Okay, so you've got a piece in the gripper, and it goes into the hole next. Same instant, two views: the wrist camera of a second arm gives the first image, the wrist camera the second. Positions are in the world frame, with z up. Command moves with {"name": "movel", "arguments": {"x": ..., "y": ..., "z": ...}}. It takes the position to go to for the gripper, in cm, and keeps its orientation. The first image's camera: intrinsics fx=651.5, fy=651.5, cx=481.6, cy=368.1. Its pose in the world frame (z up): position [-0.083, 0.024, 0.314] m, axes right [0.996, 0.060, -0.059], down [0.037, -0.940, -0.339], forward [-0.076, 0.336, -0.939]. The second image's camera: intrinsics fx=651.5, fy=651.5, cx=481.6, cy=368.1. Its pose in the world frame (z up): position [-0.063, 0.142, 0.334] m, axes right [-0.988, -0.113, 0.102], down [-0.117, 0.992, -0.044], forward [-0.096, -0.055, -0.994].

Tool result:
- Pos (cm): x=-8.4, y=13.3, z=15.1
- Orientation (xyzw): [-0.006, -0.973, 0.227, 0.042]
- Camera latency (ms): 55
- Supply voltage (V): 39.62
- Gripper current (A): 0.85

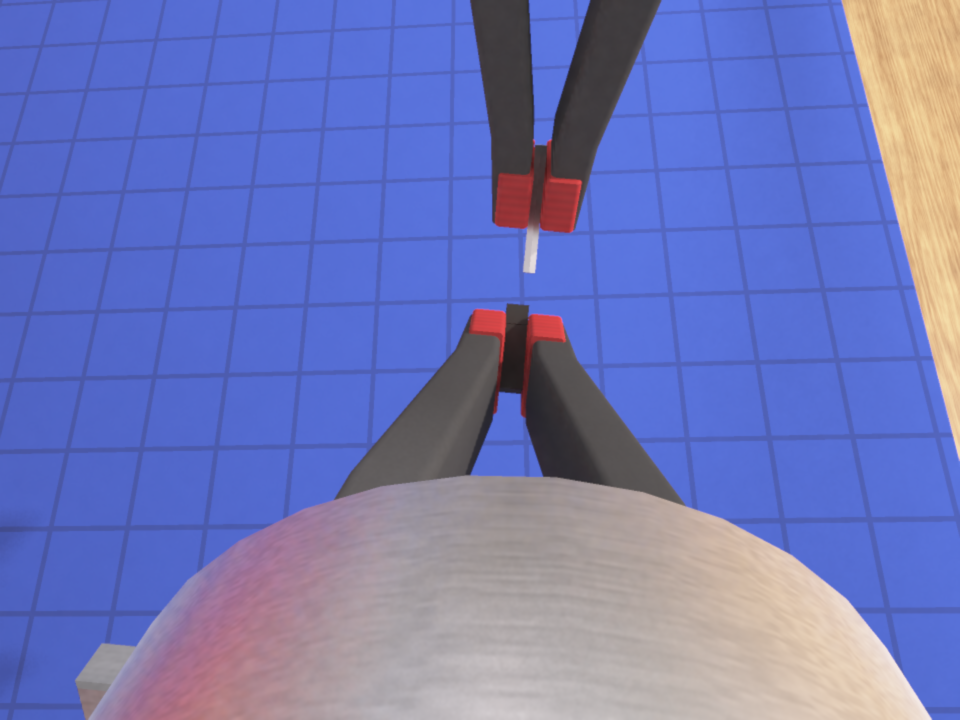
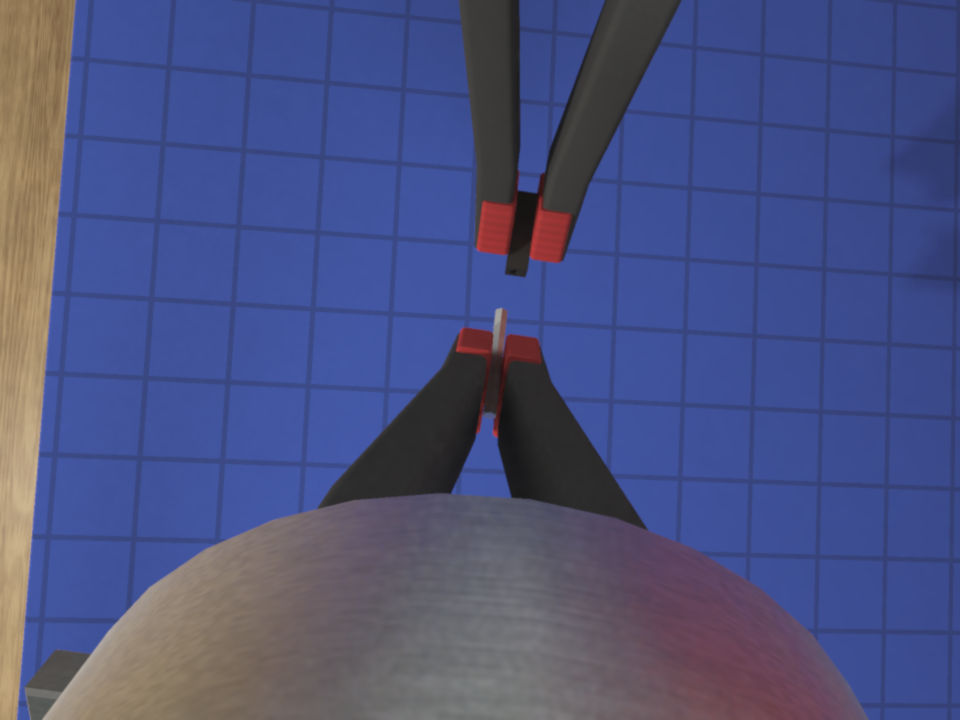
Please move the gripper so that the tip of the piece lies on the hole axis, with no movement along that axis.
{"name": "movel", "arguments": {"x": -8.6, "y": 13.3, "z": 15.4}}
